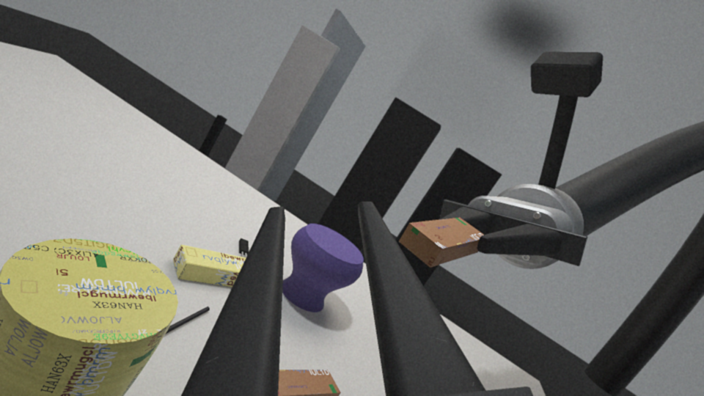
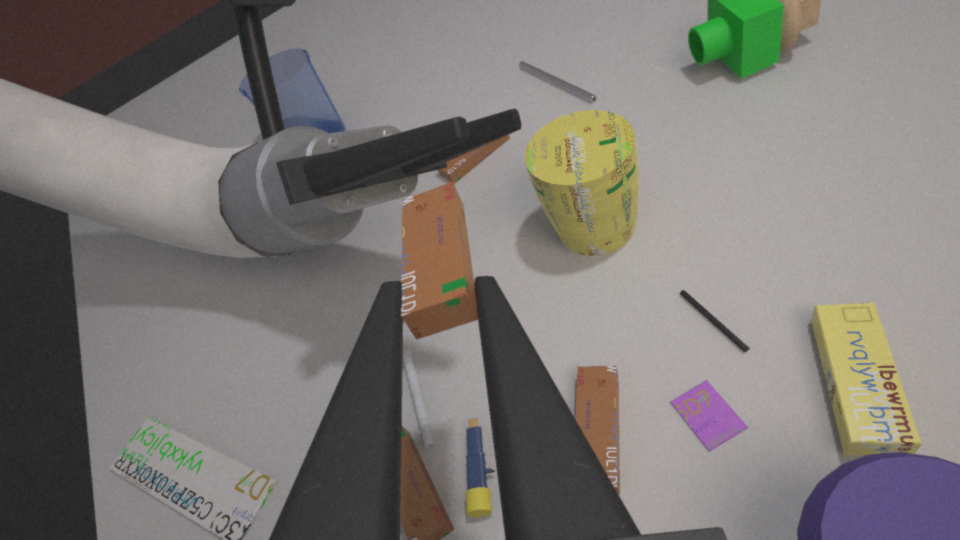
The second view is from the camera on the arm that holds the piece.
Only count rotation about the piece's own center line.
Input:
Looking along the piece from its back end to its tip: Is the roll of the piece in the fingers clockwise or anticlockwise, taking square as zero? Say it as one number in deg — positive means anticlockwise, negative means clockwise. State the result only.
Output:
20

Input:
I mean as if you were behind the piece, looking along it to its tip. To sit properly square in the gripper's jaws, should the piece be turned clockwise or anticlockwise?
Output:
clockwise
